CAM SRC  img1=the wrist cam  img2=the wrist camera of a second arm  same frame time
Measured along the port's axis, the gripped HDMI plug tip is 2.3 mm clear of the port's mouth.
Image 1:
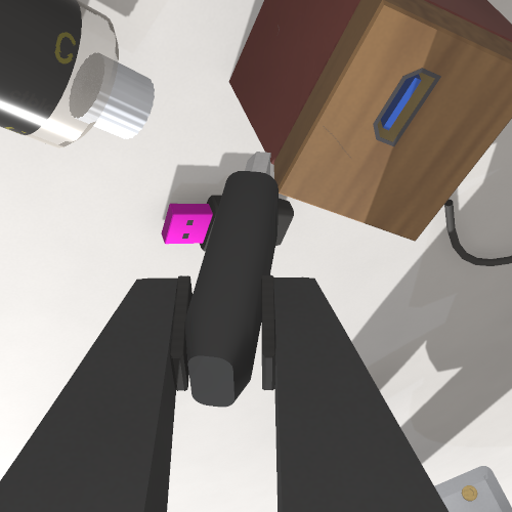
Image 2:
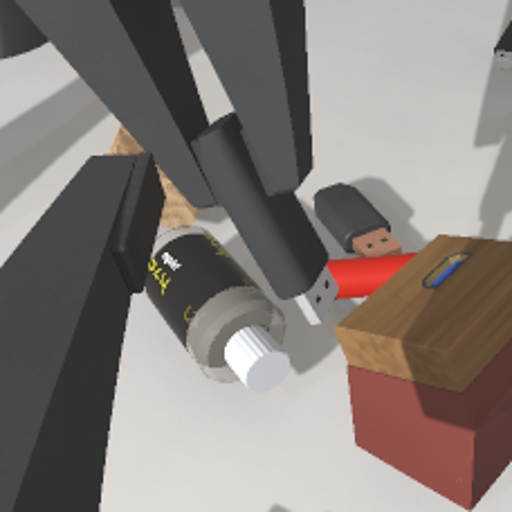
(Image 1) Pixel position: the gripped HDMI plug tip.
[259, 181]
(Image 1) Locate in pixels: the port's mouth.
[402, 106]
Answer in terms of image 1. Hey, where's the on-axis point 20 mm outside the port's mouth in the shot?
[423, 168]
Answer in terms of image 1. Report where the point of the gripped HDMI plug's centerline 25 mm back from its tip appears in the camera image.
[239, 265]
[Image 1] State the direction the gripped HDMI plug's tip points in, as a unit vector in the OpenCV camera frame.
[0.14, -0.70, 0.70]
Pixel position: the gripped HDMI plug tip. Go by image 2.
[323, 308]
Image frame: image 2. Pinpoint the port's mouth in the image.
[445, 269]
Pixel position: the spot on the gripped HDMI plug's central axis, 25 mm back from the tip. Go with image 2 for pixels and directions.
[271, 220]
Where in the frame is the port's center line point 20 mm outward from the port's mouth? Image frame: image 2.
[421, 196]
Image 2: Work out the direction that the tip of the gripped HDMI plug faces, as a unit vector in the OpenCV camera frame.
[0.43, 0.85, 0.31]
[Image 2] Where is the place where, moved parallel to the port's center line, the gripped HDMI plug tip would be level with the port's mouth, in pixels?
[326, 316]
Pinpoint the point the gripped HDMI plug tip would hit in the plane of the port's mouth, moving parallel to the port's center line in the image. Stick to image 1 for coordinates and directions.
[259, 174]
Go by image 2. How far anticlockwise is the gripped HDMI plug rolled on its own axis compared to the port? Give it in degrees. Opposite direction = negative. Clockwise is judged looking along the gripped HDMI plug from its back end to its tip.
23.9
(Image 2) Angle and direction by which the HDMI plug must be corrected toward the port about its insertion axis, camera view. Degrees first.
23.9° clockwise
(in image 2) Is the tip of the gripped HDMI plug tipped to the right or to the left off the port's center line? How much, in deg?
8.2° right
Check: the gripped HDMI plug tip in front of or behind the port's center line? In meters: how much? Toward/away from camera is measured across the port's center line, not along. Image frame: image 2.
0.0014 m in front
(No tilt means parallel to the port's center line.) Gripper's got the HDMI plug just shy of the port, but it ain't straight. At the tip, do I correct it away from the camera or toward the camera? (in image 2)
Away
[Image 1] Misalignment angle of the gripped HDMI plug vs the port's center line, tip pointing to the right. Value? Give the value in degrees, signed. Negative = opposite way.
8.8
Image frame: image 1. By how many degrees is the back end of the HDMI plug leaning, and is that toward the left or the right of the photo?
8.8°, toward the left.
